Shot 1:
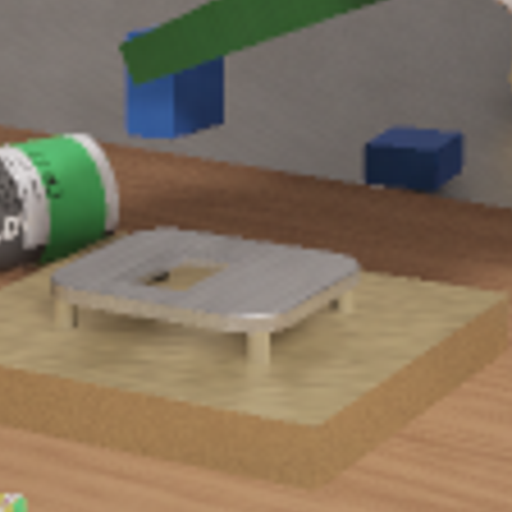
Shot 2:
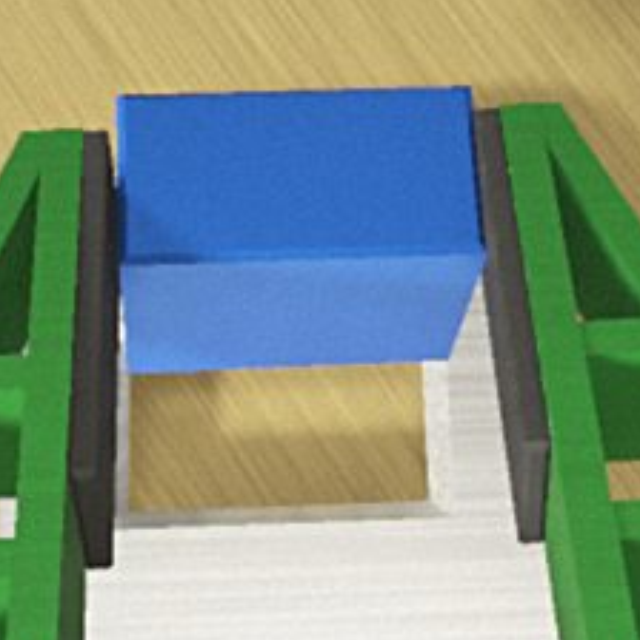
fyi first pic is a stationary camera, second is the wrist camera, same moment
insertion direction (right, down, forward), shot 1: [0.02, 0.95, 0.30]
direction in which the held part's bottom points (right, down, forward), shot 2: [-0.07, 0.41, 0.91]
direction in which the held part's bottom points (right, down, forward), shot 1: [0.02, 0.97, 0.22]
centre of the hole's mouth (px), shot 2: (276, 418)
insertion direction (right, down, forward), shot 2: [-0.01, 0.37, 0.93]
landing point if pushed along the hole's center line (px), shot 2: (293, 399)
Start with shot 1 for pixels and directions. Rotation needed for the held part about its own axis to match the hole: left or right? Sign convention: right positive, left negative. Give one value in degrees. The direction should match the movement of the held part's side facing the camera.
-1.4
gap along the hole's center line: 32 mm
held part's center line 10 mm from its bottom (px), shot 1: (175, 86)
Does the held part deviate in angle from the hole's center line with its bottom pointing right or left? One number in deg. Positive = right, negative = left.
0.1
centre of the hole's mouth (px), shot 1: (180, 267)
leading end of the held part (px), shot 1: (176, 130)
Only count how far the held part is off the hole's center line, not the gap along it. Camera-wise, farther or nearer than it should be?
Farther
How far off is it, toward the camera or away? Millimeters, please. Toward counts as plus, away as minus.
-2 mm
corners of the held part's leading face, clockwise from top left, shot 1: (130, 136), (179, 121), (221, 124), (173, 139)
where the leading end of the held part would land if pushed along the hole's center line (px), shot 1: (177, 264)
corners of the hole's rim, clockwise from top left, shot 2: (126, 342), (422, 331), (431, 496), (126, 507)
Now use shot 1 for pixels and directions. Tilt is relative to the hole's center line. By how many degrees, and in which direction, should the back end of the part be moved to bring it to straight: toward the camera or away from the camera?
4.7°, toward the camera
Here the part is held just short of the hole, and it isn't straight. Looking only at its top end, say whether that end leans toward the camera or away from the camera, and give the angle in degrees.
Away from the camera, 4.7°
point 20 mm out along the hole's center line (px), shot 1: (179, 183)
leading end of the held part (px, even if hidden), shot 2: (284, 292)
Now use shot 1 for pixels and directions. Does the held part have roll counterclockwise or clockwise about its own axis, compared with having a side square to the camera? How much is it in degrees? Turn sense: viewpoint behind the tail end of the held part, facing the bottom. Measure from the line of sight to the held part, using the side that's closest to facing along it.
clockwise, 29.1°
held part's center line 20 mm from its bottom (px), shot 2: (297, 189)
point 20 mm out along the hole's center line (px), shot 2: (269, 356)
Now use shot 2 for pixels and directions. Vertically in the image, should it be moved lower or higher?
Lower
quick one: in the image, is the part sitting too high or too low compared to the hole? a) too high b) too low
a
